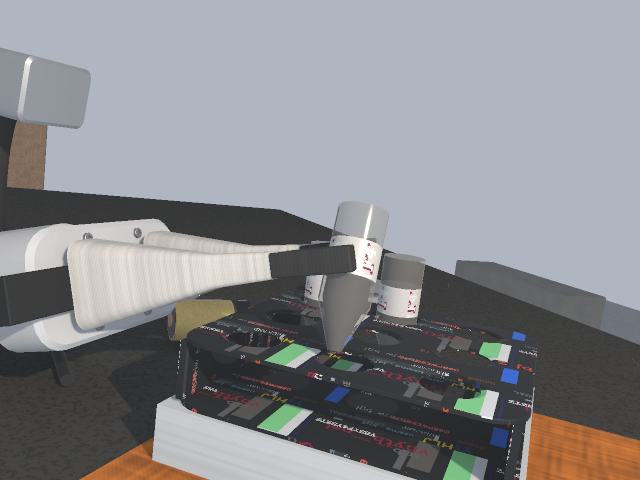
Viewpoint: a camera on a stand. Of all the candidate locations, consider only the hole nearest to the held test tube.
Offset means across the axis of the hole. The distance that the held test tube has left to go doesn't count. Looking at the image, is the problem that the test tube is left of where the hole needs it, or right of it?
It's left of it.

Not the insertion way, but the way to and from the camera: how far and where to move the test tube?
4 mm farther from the camera

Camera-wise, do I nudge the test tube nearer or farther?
farther

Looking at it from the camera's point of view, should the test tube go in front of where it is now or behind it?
behind

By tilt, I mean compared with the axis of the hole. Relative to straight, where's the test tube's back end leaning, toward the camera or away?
It's leaning away from the camera.

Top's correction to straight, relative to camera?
22° toward the camera.

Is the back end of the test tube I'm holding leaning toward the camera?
No.

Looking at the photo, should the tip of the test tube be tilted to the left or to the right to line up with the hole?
To the right.

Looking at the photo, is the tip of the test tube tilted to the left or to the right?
To the left.

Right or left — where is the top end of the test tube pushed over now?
It is pushed over to the right.
